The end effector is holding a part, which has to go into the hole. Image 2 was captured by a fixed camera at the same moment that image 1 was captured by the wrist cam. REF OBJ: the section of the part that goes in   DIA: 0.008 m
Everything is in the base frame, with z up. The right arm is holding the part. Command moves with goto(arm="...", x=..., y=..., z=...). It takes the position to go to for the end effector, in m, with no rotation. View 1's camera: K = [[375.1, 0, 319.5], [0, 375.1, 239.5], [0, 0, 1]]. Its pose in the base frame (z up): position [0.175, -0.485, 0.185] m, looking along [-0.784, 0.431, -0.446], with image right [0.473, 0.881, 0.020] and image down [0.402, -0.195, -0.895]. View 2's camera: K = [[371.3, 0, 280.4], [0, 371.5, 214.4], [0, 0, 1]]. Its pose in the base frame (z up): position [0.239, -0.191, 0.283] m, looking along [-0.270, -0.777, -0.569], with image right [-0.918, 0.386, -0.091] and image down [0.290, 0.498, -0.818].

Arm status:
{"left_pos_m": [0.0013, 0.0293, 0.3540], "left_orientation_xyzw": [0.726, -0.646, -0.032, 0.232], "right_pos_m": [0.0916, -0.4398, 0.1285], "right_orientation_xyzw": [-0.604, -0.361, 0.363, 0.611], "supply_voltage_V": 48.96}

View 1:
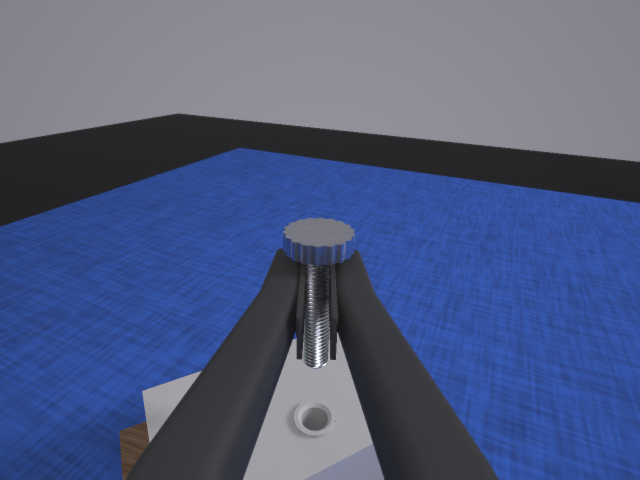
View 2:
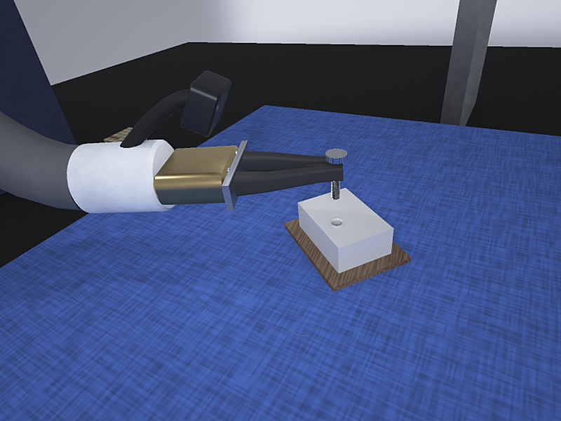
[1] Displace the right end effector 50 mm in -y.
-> goto(arm="right", x=0.0916, y=-0.4898, z=0.1285)
